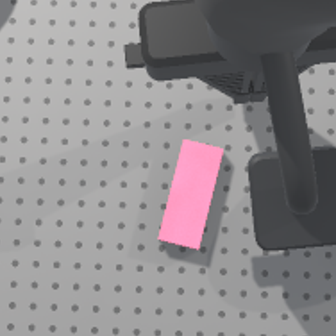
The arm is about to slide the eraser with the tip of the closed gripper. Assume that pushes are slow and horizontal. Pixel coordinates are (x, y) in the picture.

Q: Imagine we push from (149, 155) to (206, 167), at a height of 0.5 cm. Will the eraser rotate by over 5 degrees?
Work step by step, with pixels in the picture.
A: In the picture, it goes mostly right.
The center of mass is at (191, 194).
The push's line passes above the center of mass.
Pushing right, above the center of mass, turns it clockwise.
Answer: Yes
